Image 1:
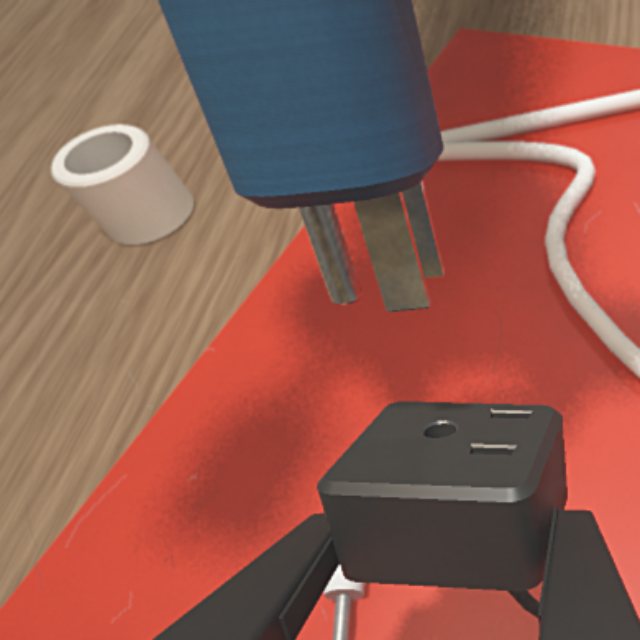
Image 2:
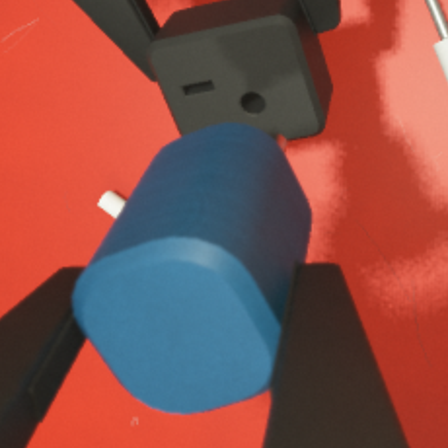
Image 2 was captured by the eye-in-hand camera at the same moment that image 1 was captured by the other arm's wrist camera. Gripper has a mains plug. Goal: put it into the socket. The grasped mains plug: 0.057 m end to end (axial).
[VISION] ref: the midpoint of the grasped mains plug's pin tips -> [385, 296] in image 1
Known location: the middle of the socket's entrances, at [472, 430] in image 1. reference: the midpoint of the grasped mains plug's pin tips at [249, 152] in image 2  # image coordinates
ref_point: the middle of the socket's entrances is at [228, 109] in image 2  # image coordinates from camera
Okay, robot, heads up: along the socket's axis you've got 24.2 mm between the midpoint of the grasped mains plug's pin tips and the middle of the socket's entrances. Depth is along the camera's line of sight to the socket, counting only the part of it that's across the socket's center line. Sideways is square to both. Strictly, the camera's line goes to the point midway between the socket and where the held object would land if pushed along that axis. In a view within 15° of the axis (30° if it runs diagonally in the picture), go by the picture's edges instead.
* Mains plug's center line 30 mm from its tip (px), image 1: [319, 78]
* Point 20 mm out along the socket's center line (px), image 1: [455, 320]
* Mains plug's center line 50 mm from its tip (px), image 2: [190, 308]
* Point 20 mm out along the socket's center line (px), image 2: [208, 155]
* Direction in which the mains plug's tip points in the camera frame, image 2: [0.03, -0.45, 0.89]
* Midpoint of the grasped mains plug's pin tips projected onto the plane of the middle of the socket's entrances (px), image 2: [269, 95]
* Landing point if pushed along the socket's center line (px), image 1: [412, 431]
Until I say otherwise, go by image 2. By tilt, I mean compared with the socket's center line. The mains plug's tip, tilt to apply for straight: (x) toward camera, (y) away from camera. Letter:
x
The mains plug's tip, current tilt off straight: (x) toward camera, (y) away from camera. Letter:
y
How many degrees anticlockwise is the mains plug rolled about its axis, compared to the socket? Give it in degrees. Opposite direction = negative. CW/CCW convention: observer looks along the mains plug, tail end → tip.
8.5
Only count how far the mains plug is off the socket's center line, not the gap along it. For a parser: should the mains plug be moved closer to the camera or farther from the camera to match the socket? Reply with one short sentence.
It should be moved farther from the camera.
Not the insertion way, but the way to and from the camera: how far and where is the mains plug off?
7.3 mm too close to the camera
